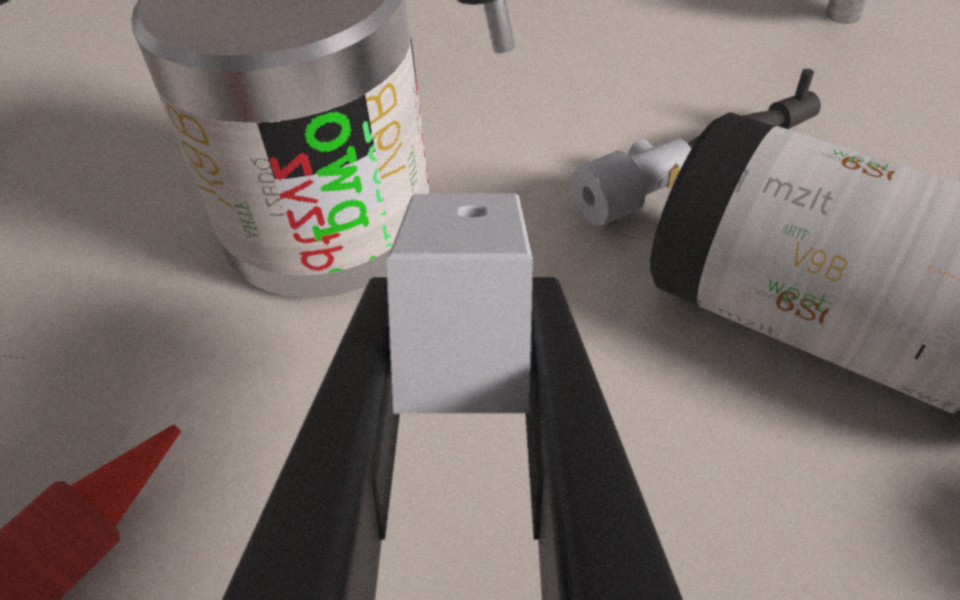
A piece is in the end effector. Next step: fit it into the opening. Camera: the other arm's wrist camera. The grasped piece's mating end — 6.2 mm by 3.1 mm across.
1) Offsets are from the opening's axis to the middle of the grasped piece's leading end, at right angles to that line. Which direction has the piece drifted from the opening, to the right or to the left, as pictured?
It has drifted to the right.

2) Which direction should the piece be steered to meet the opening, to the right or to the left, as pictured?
It should be steered to the left.

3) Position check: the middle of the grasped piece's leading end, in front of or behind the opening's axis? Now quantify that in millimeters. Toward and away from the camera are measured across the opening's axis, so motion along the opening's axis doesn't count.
0 mm

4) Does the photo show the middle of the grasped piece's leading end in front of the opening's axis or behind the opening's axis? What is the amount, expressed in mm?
0 mm

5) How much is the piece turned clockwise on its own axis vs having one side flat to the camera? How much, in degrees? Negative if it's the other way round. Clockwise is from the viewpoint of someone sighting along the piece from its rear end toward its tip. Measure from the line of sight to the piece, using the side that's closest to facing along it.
2.3

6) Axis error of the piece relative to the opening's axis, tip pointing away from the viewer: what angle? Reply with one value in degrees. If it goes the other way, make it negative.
14.0

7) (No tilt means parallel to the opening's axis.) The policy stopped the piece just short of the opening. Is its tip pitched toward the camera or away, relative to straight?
Its tip is pitched away from the camera.

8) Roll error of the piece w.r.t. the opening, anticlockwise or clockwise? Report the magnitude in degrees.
1.9° clockwise

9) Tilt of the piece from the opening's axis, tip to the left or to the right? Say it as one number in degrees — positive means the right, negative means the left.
13.3

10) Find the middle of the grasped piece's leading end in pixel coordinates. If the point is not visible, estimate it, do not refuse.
(504, 46)

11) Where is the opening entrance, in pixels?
(472, 211)

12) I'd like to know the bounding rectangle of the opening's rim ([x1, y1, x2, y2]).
[459, 206, 485, 216]

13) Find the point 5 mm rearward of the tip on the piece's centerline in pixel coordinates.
(496, 10)

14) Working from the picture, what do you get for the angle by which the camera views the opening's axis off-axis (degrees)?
76.5

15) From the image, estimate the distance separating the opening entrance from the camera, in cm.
11.6 cm

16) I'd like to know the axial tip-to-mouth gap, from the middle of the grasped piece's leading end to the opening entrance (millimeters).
24

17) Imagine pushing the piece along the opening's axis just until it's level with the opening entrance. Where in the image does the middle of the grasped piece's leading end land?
(502, 210)

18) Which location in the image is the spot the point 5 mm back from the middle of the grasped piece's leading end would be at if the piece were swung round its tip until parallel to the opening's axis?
(504, 8)

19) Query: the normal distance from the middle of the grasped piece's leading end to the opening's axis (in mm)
5
